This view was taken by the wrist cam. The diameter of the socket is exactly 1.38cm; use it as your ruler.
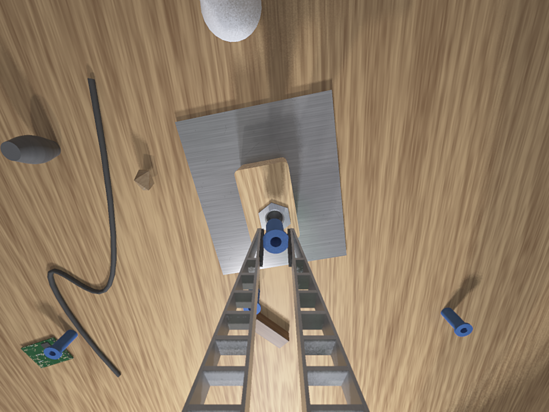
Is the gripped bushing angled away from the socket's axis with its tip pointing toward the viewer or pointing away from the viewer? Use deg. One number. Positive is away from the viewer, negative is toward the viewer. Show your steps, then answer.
If it were straight, the gripped bushing would be seen about 25° from end-on
It's seen about 25° from end-on
Its back end leans 25 - 25 = 0°
=> 0
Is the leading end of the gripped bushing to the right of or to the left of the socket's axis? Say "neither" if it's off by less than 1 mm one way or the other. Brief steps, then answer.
Tip at (274, 226), socket at (274, 218)
Gap along the axis ≈ 10.5 mm
Pushed straight in, it lands at (274, 221)
Its miss has a component of 0.2 px to the left
Scale that way ≈ 1.2 px/mm
Offset = 0.2 / 1.2 = 0.2 mm
=> neither
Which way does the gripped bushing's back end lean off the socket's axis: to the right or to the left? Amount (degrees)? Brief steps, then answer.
Tip at (274, 226)
20 mm back along its center line: (275, 238)
If it were straight, that would be at (274, 238)
The difference has a component of 1.2 px to the right
At about 1.43 px/mm, that's 1.2 / 1.43 = 0.8 mm
Its back end leans asin(0.8 / 20) = 2° that way, so its tip points to the left
=> right, 2°
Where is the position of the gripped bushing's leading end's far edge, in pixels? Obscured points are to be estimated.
(274, 234)
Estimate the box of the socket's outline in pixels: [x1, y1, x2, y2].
[266, 210, 282, 226]
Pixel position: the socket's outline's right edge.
(282, 218)
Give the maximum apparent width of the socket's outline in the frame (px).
17 px
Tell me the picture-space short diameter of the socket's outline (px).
15 px
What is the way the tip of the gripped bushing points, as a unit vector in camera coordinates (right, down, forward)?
[-0.04, -0.33, 0.94]
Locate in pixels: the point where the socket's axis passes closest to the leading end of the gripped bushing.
(274, 223)
